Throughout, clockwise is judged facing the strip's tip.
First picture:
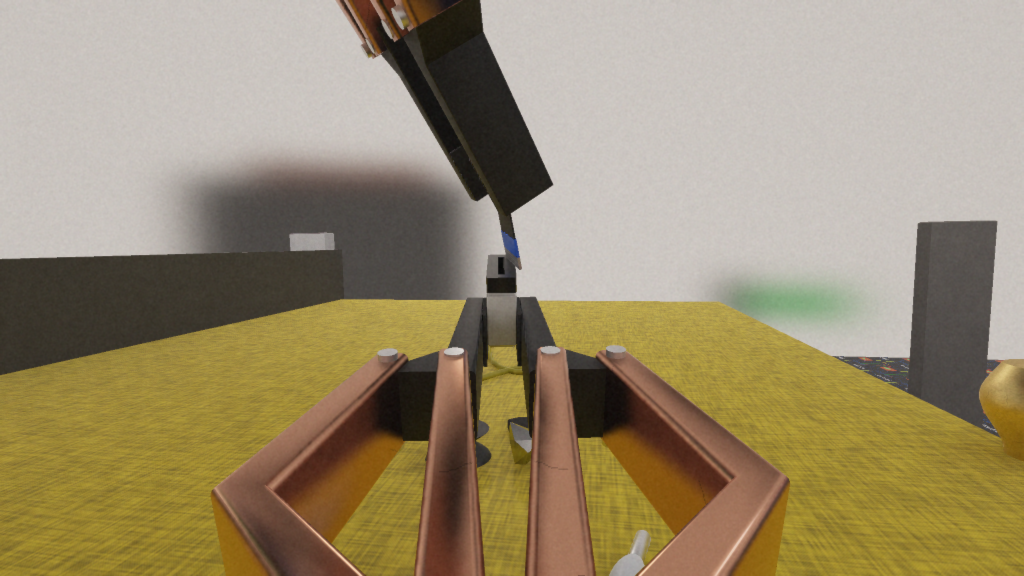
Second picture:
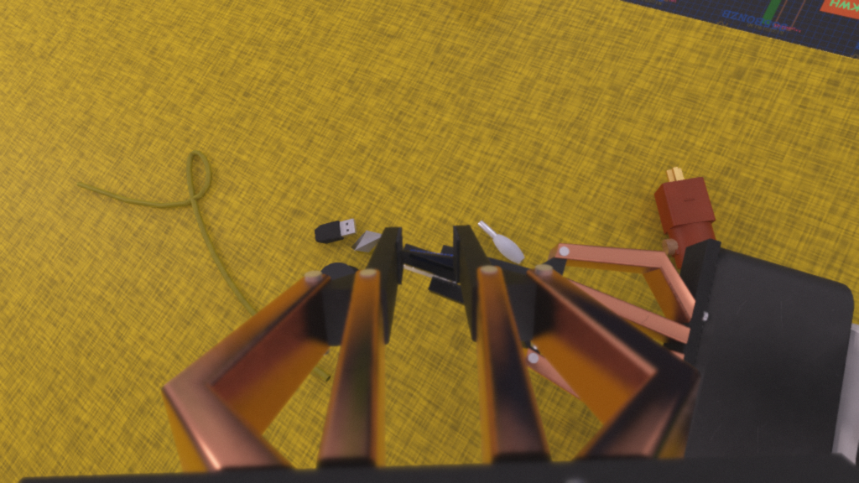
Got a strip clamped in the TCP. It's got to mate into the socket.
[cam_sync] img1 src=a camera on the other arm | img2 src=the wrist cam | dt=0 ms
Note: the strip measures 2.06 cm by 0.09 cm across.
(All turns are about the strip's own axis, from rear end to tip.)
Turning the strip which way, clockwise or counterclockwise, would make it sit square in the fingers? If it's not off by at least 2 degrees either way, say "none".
Clockwise

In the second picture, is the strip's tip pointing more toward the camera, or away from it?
Away

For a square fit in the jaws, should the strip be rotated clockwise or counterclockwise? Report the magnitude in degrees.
Clockwise, 9 degrees
